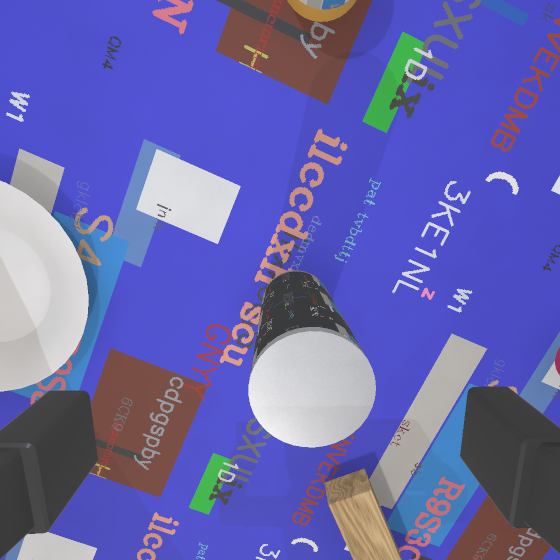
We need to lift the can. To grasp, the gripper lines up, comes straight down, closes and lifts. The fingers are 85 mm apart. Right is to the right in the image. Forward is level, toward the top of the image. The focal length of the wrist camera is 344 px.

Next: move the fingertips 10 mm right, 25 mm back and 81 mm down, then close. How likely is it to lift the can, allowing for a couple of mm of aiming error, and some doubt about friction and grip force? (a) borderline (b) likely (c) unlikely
b
